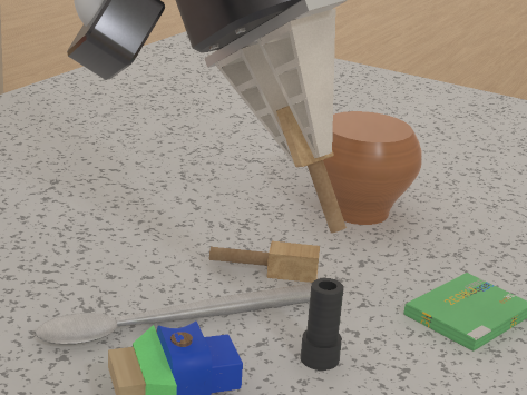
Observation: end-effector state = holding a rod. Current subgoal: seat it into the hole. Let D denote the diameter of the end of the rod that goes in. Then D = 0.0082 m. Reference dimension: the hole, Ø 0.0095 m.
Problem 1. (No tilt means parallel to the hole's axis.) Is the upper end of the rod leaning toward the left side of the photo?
Yes
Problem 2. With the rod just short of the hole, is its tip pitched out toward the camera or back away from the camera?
Out toward the camera
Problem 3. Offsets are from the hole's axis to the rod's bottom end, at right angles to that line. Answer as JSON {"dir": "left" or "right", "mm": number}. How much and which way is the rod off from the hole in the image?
{"dir": "right", "mm": 2.5}
